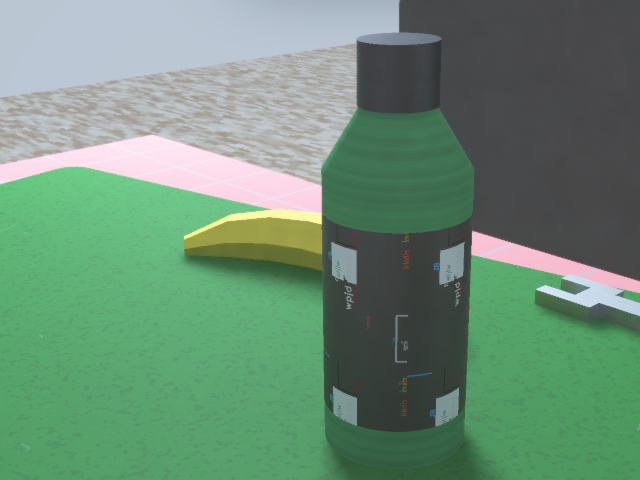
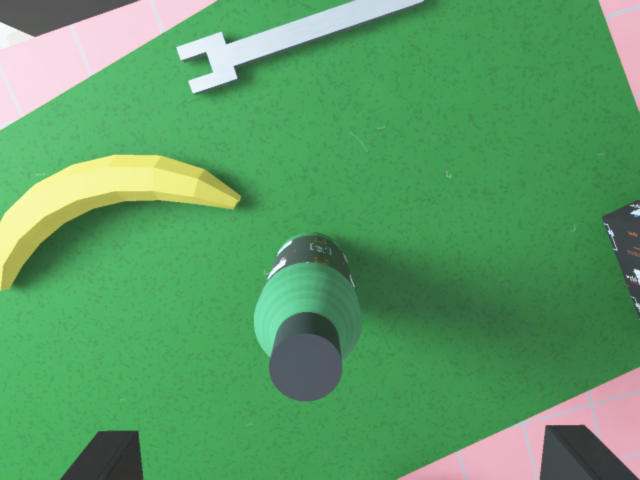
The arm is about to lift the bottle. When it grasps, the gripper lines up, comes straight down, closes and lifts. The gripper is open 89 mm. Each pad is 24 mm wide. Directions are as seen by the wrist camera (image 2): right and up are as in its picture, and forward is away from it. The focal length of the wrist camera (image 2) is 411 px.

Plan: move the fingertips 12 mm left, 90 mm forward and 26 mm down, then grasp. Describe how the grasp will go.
The fingers miss it, and close on air.

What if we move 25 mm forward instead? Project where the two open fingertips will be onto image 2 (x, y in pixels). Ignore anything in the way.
(181, 426) and (493, 422)

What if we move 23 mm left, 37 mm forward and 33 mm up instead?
(121, 304) and (403, 301)
